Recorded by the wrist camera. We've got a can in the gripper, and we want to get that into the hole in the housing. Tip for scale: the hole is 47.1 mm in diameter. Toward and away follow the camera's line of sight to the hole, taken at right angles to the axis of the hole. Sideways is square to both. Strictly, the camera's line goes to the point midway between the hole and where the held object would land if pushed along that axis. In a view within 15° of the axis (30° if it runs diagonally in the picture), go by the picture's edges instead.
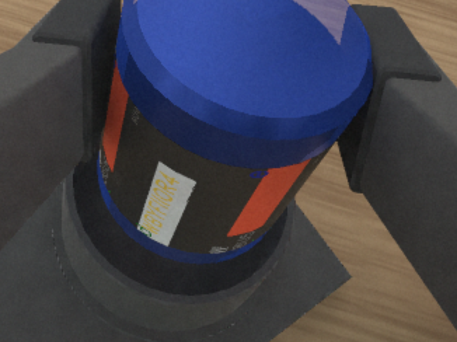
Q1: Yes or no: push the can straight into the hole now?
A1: Yes. It's lined up and straight, so slide it straight in.
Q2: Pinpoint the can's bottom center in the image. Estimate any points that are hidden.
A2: (189,171)
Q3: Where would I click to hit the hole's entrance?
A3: (183,178)
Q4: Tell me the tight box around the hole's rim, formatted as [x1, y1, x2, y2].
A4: [73, 89, 287, 294]
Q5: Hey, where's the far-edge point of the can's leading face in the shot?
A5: (215,110)
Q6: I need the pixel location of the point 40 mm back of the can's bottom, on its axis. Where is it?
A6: (239,51)
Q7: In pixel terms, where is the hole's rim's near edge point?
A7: (139,283)
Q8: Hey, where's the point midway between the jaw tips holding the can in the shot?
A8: (227,47)
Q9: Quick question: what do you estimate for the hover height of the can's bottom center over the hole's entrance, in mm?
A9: 4 mm
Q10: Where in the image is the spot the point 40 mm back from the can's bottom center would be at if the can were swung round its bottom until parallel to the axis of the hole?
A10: (240,52)
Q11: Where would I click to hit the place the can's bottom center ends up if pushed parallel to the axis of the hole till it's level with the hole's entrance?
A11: (186,180)
